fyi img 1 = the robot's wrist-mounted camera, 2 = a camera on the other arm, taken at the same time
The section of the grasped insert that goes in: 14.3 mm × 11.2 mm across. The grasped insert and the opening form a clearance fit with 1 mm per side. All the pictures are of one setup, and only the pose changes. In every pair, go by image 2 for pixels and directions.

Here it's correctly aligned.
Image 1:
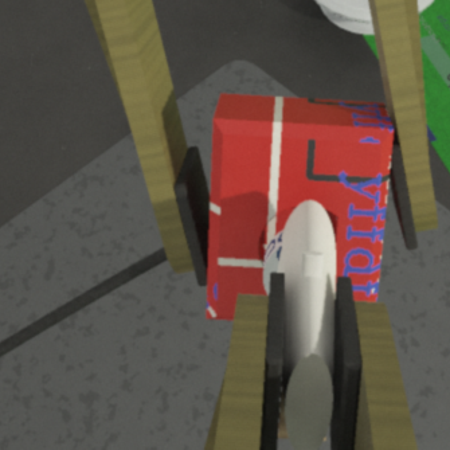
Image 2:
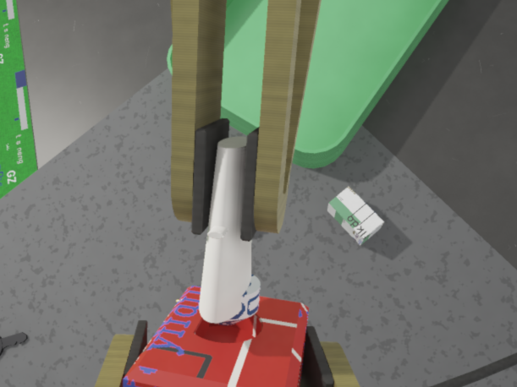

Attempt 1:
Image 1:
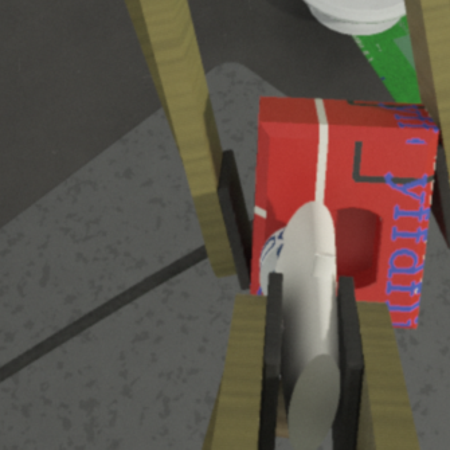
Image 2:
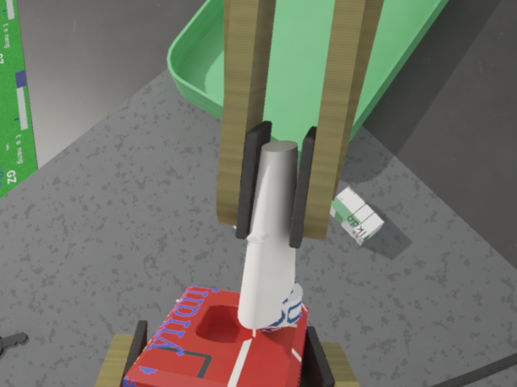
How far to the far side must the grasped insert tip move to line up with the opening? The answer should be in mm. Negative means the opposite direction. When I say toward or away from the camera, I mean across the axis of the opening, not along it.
+1

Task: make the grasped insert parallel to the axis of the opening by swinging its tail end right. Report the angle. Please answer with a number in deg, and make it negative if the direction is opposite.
0

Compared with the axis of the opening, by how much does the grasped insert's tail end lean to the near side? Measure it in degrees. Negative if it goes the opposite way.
0

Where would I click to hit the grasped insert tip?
[265, 324]

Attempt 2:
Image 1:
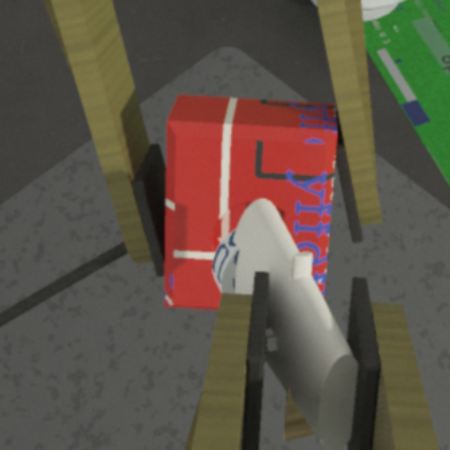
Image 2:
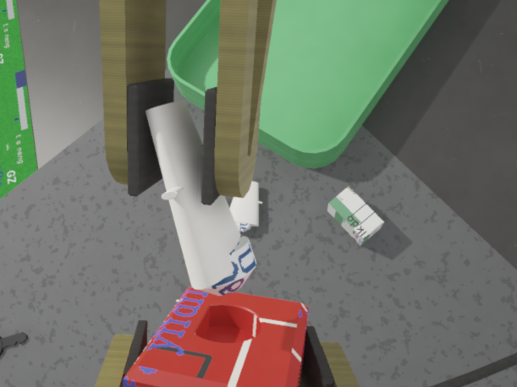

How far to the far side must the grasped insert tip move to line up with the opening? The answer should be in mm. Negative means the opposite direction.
+5

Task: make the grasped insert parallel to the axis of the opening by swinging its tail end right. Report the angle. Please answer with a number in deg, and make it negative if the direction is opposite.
+21

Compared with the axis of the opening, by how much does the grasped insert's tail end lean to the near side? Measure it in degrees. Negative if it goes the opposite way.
-5

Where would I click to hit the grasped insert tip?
[228, 288]

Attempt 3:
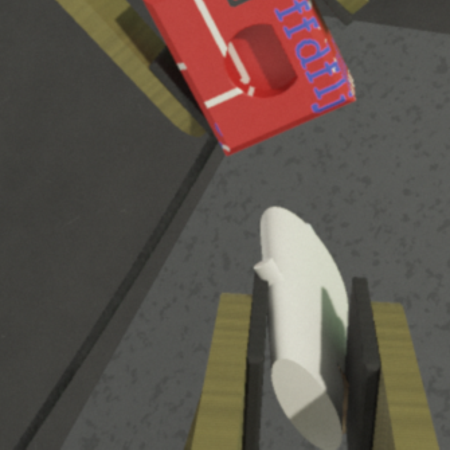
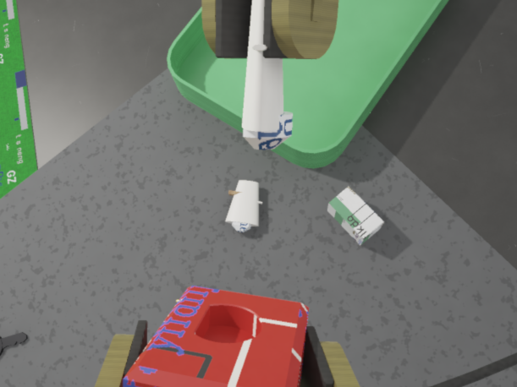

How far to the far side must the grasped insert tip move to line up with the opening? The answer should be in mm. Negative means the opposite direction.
-26

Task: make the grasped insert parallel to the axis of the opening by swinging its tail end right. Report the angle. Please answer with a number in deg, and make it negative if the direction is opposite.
+2

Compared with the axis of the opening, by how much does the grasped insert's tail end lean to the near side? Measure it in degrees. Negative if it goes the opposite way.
-1

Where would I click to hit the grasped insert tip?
[262, 147]
